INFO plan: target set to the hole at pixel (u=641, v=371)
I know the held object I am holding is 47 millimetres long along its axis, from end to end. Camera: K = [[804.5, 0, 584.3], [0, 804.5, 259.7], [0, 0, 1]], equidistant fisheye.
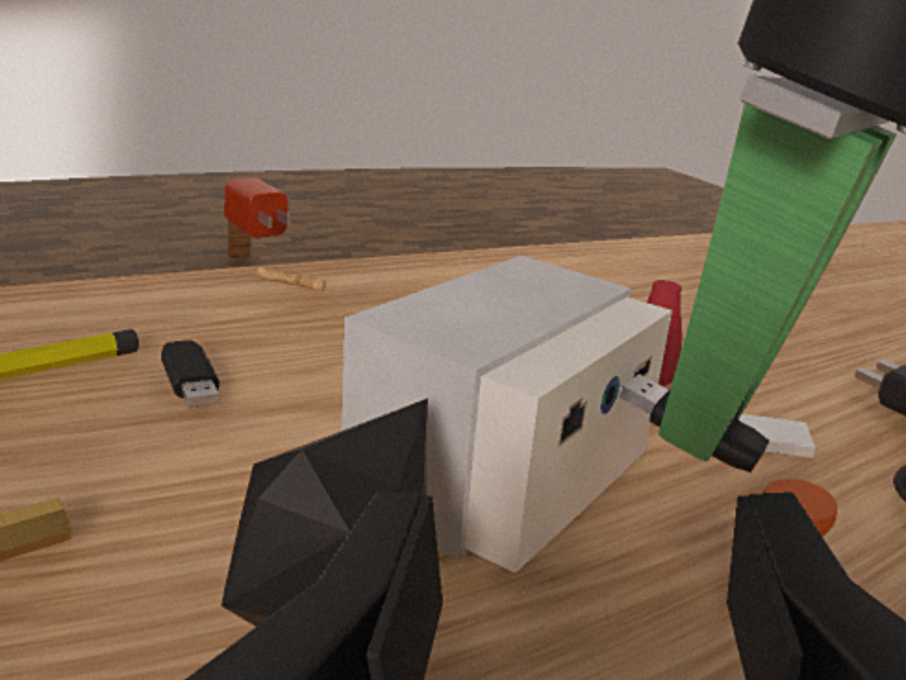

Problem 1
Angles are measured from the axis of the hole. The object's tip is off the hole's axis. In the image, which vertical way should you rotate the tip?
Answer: Down
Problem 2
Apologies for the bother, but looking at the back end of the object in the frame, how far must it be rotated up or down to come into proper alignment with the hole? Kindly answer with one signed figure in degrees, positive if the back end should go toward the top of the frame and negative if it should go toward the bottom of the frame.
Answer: +10°
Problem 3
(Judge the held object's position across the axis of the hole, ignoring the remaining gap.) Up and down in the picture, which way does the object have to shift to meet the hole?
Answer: Up
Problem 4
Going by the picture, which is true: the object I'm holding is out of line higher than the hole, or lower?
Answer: lower
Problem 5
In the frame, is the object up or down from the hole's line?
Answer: It's down from the line in the frame.
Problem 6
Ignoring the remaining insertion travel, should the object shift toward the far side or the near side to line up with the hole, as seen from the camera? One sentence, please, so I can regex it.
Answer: It should shift toward the far side.
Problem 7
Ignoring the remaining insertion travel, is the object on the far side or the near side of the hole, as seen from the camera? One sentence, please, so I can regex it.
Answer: It is on the near side.
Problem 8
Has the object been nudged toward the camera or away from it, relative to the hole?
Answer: Toward it
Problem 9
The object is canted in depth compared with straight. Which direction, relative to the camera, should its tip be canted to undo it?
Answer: Away from the camera
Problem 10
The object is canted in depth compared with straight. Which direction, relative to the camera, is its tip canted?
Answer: Toward the camera
